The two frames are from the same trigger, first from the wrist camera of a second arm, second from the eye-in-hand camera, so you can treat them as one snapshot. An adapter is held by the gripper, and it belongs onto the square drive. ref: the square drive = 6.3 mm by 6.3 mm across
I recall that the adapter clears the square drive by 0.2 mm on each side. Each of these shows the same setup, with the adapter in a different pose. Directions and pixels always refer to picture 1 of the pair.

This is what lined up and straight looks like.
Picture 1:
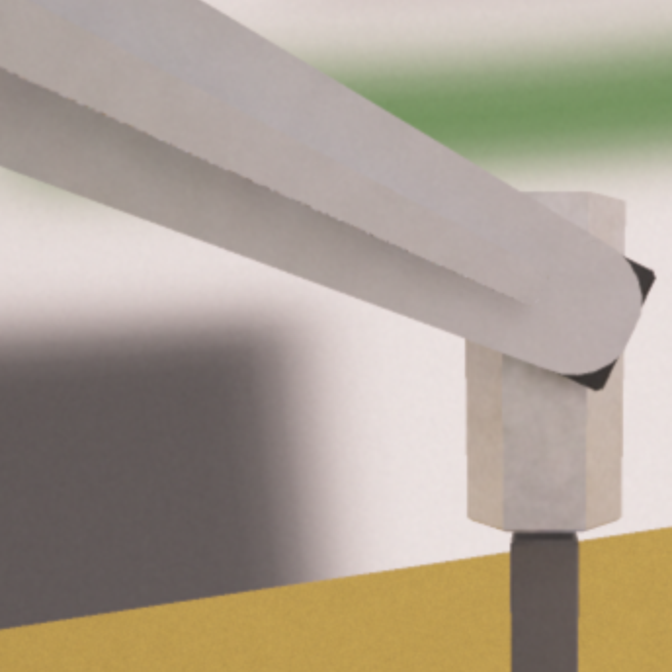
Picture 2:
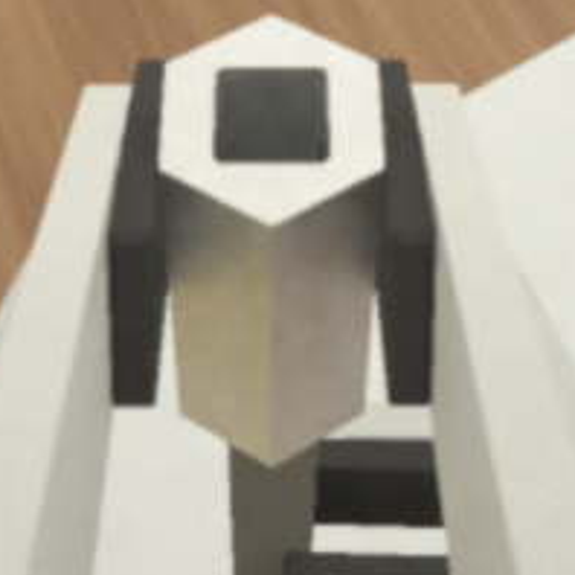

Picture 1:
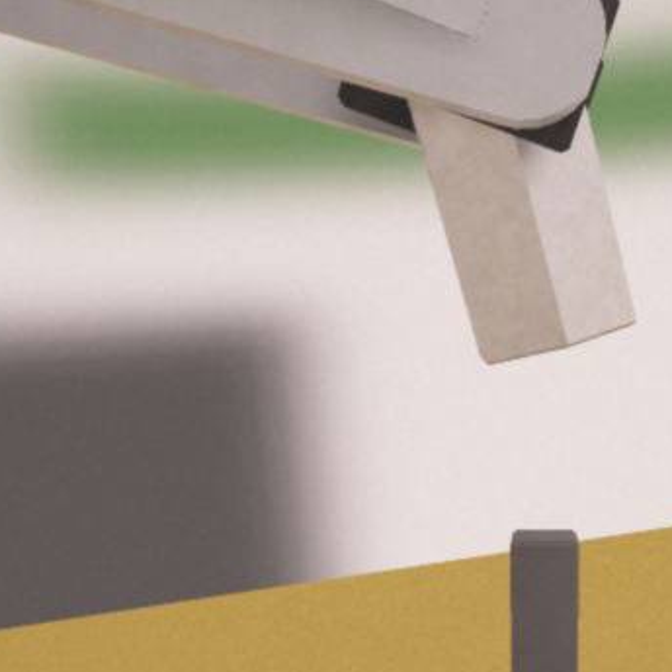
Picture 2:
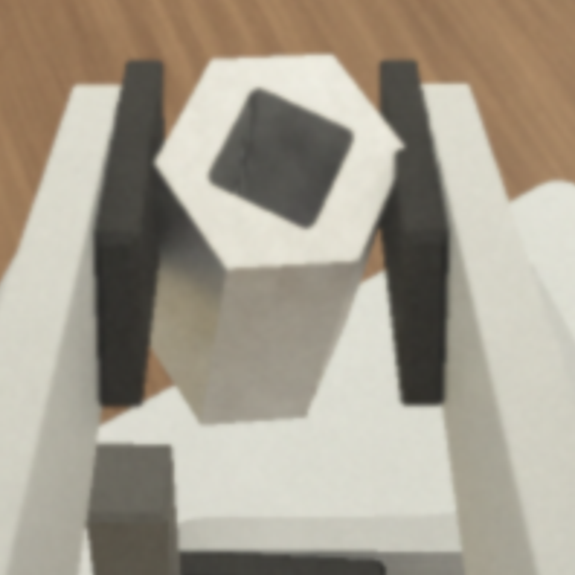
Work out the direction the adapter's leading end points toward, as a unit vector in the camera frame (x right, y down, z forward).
[0.26, 0.93, 0.25]

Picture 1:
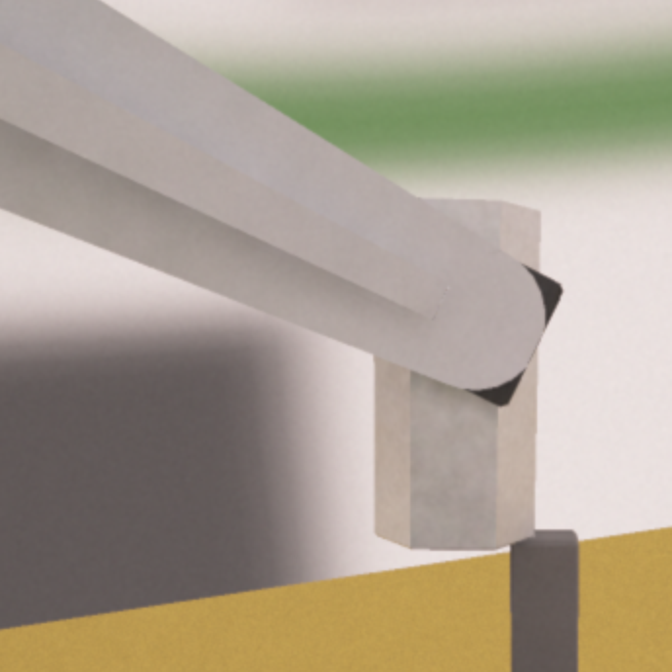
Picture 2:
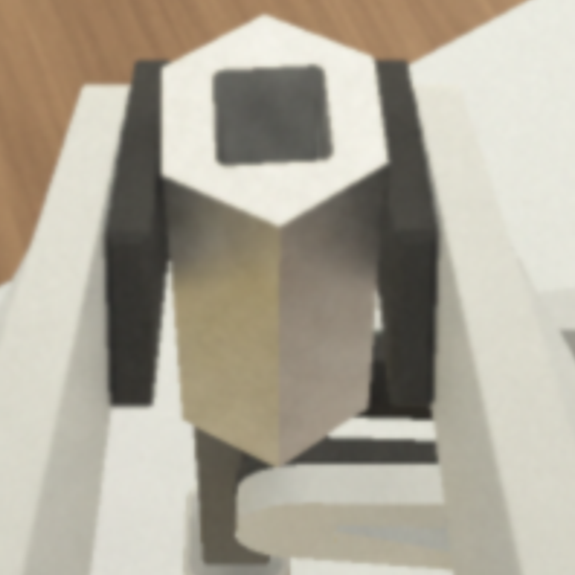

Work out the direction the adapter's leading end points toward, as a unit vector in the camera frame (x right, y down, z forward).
[-0.02, 0.99, 0.17]

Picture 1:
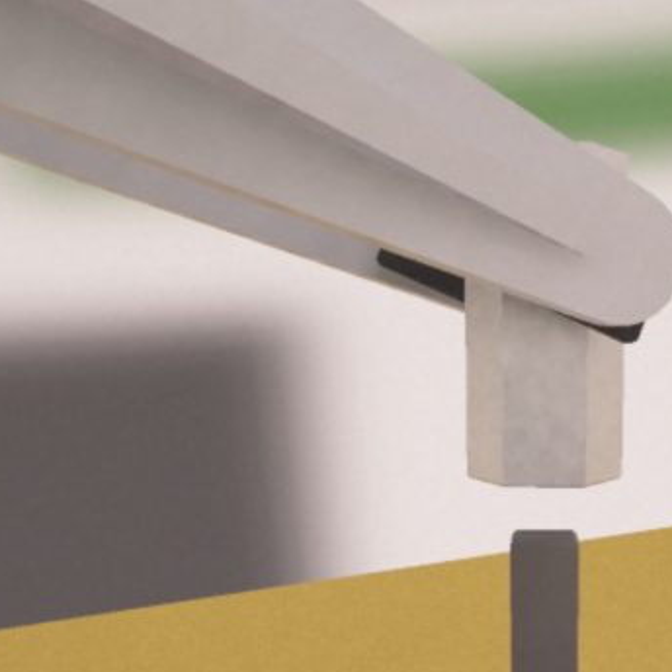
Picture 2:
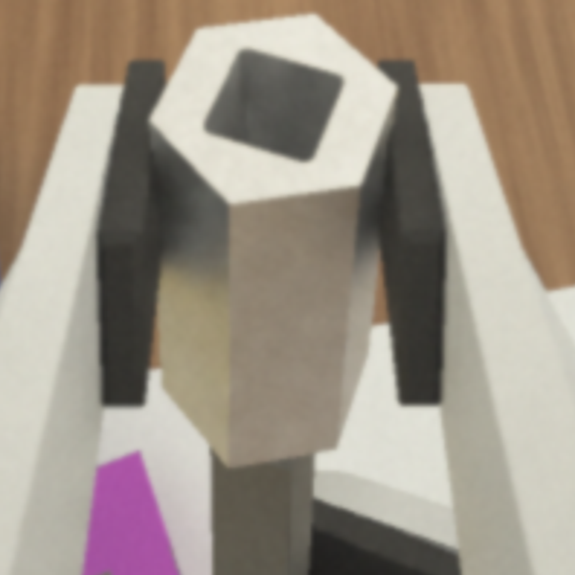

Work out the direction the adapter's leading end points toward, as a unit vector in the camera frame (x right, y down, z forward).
[0.00, 0.98, 0.17]

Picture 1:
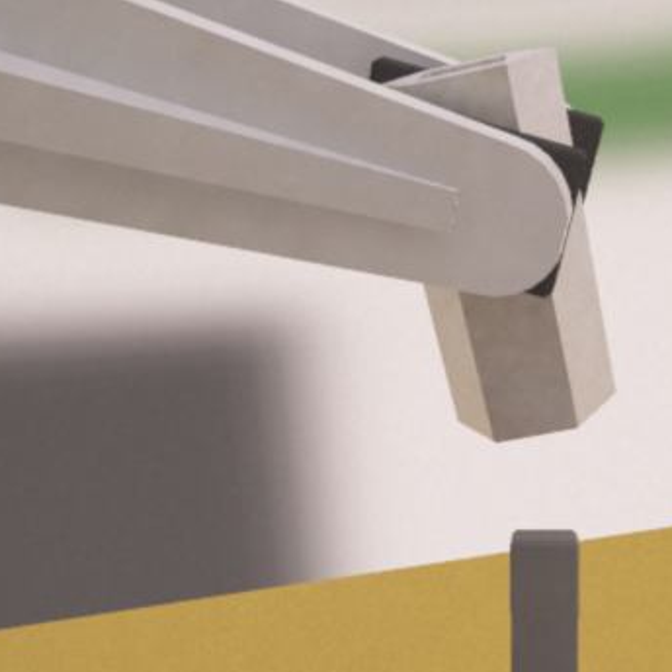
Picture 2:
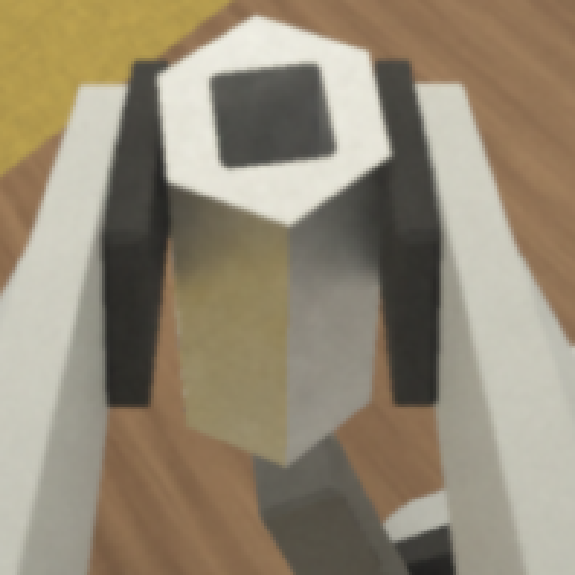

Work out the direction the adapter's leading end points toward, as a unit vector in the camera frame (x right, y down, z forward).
[0.20, 0.87, 0.45]
